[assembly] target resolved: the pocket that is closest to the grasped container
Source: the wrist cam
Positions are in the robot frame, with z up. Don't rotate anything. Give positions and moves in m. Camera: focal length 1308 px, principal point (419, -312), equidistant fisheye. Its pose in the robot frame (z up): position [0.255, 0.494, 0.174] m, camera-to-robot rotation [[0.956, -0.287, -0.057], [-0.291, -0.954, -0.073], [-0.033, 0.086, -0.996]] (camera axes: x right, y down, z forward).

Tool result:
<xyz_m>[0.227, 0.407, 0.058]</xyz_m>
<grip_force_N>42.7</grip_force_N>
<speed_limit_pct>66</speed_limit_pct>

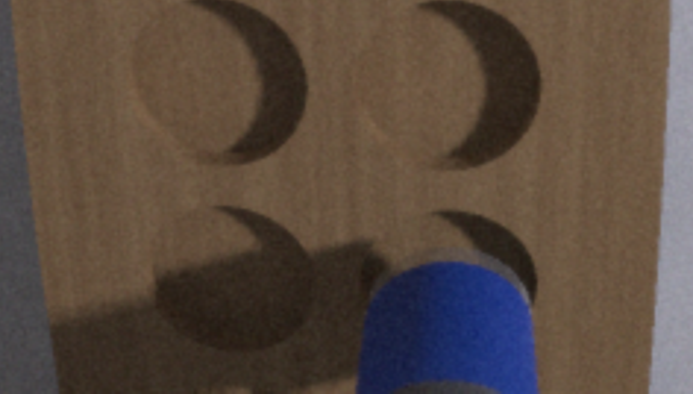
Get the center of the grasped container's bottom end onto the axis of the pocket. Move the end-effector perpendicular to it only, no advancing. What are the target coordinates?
[0.227, 0.406, 0.058]

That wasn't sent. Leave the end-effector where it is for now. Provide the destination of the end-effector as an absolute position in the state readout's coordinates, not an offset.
[0.227, 0.407, 0.058]
